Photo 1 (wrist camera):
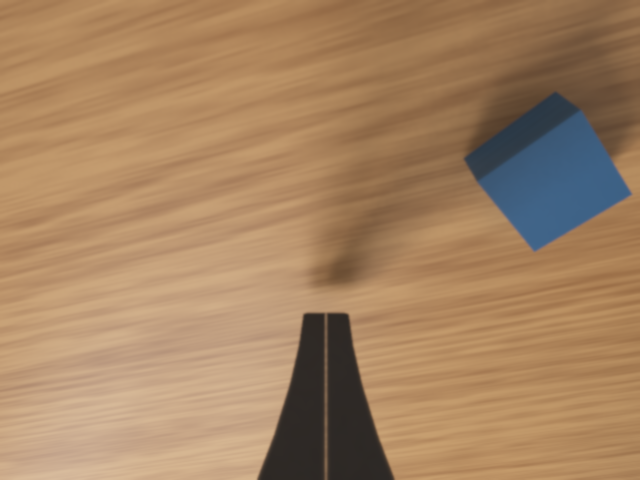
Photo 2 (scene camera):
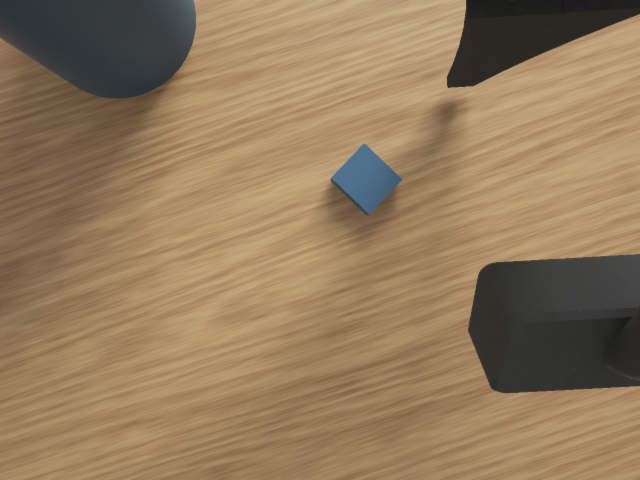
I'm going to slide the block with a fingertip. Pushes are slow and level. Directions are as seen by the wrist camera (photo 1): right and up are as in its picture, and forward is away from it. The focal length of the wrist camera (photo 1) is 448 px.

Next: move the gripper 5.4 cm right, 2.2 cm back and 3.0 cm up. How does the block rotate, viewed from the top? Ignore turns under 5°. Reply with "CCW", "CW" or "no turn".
CCW
